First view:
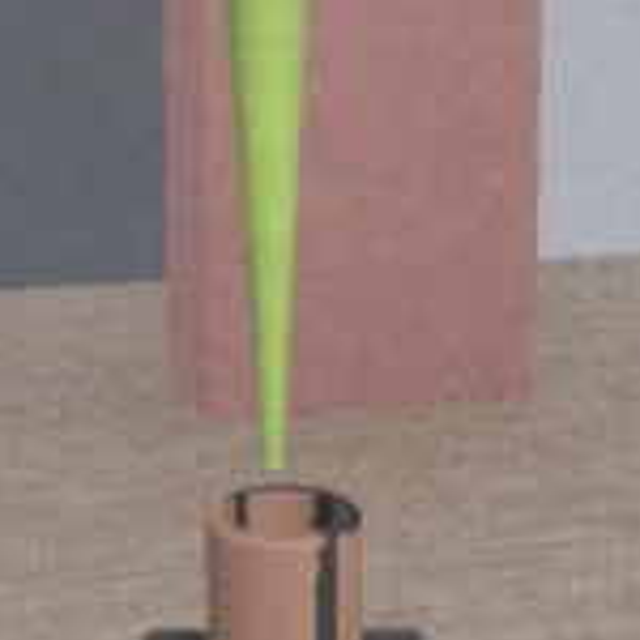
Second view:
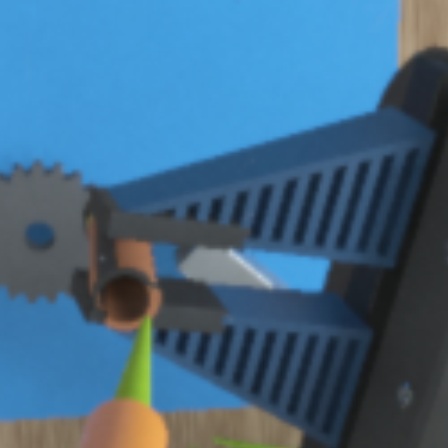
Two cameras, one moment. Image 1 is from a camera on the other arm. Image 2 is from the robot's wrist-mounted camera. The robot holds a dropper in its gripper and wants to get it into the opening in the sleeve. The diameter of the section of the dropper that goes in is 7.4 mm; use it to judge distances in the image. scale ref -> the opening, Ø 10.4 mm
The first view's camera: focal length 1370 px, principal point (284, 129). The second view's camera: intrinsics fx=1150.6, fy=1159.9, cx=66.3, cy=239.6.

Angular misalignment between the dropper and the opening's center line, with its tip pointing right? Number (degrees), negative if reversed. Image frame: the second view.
7
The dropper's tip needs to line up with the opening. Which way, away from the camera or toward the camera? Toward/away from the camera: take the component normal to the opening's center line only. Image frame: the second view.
toward
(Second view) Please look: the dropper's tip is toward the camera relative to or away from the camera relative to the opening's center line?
away
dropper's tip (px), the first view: (273, 468)
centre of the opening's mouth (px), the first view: (284, 511)
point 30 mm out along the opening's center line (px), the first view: (284, 167)
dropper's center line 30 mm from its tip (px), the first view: (267, 106)
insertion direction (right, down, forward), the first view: [0.00, 0.99, 0.11]
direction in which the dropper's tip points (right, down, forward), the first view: [0.02, 1.00, -0.02]
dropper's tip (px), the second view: (146, 319)
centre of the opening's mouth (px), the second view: (124, 299)
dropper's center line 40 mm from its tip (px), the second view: (127, 421)
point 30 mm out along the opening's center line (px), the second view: (131, 370)
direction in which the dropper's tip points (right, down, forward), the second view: [0.14, -0.34, 0.93]
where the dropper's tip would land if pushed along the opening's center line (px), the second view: (144, 307)
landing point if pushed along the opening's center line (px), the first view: (273, 531)
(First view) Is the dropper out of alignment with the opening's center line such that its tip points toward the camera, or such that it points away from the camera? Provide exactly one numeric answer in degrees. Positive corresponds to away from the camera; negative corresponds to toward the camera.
-7
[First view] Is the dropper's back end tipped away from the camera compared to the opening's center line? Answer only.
yes
